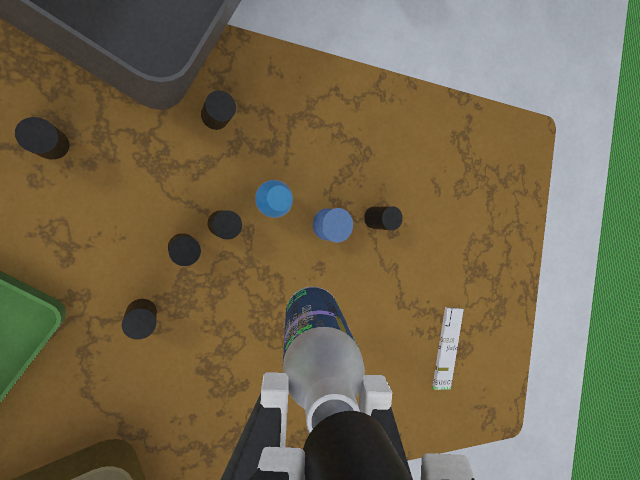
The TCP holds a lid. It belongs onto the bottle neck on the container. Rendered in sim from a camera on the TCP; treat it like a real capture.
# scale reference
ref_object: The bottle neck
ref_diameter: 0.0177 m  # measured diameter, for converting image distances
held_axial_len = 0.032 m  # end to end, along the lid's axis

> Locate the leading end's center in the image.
(345, 452)

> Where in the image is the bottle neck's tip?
(334, 421)

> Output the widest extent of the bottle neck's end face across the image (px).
56 px

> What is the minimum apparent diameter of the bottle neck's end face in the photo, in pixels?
52 px

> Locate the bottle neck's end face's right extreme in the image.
(360, 414)

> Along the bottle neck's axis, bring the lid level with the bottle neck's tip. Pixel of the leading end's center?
(333, 397)

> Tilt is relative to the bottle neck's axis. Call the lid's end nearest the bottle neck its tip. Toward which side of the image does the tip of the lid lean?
Left

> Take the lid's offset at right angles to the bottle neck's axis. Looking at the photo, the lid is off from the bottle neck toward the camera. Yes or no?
Yes

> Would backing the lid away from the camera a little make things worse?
No

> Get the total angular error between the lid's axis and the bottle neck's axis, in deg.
5°
